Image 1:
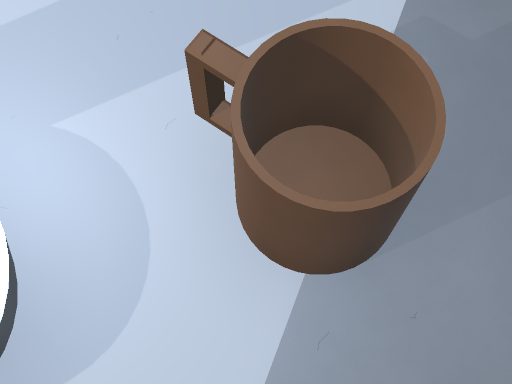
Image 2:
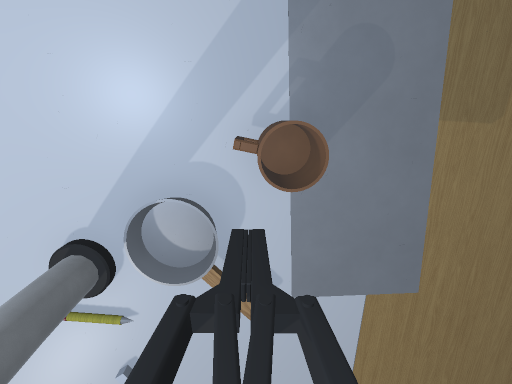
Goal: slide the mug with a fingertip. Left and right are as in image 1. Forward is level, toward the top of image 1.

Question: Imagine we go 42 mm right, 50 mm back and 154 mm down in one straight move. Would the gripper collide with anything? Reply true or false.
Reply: false
